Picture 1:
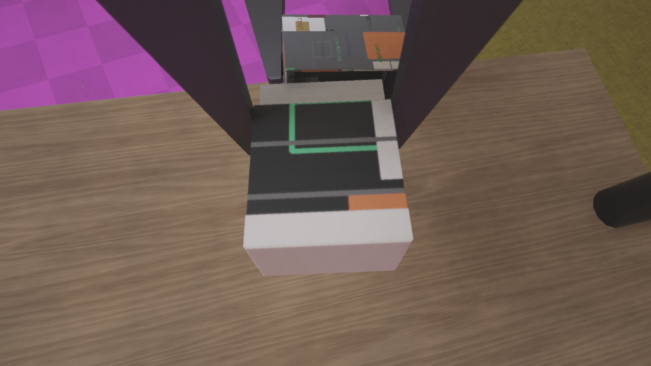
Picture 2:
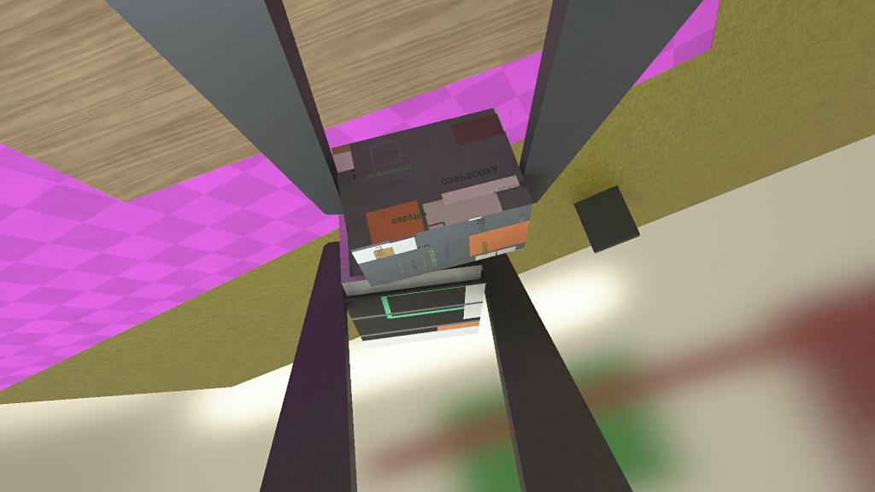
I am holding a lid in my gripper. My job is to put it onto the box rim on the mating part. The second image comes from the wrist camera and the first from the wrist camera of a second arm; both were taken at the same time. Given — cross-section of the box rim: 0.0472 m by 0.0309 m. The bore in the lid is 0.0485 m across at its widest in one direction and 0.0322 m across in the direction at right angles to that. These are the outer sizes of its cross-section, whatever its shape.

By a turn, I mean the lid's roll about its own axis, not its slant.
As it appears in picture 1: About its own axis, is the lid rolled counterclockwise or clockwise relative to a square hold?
clockwise

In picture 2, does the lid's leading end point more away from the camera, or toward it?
away

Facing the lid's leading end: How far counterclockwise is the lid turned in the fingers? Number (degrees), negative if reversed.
-11
